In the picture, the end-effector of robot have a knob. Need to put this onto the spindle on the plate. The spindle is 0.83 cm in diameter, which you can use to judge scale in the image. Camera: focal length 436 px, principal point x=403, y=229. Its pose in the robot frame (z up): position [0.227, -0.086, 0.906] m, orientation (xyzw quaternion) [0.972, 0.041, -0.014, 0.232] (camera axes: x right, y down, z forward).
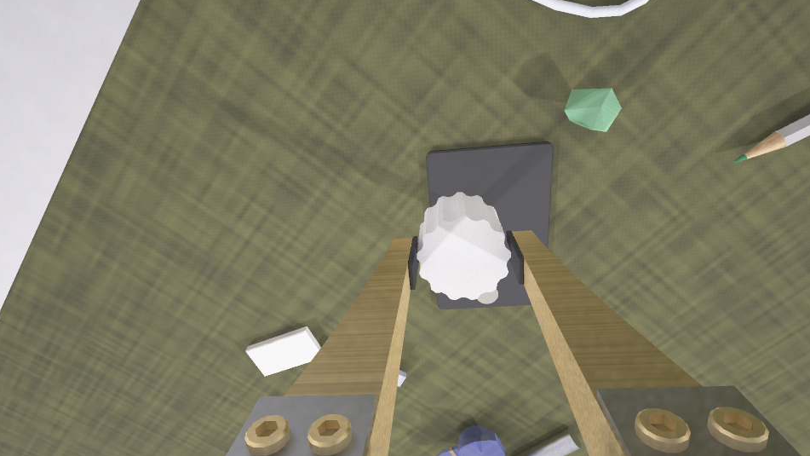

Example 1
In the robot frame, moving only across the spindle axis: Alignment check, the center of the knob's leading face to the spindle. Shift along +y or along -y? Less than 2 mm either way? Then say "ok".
-y

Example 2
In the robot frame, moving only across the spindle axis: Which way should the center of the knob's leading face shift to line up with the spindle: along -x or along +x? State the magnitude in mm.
14 mm +x

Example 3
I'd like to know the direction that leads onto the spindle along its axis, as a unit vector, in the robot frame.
[0.00, 0.00, -1.00]

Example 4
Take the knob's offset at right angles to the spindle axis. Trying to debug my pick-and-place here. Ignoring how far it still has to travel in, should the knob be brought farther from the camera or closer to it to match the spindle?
Farther

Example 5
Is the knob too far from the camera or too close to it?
Too close to the camera, by 32 mm.

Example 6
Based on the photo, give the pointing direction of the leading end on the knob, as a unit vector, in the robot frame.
[0.04, -0.08, -1.00]

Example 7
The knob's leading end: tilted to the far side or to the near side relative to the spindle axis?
far side

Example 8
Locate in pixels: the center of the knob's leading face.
x=460, y=230

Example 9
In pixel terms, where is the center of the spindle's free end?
x=487, y=294

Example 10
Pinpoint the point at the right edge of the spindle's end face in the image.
x=498, y=293

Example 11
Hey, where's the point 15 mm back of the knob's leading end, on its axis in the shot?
x=462, y=249

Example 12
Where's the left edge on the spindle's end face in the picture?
x=476, y=296

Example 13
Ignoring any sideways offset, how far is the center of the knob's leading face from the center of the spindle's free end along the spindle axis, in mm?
6 mm

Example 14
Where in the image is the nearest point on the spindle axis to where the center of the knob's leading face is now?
x=489, y=305

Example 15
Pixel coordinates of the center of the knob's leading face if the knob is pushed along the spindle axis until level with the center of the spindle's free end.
x=458, y=222
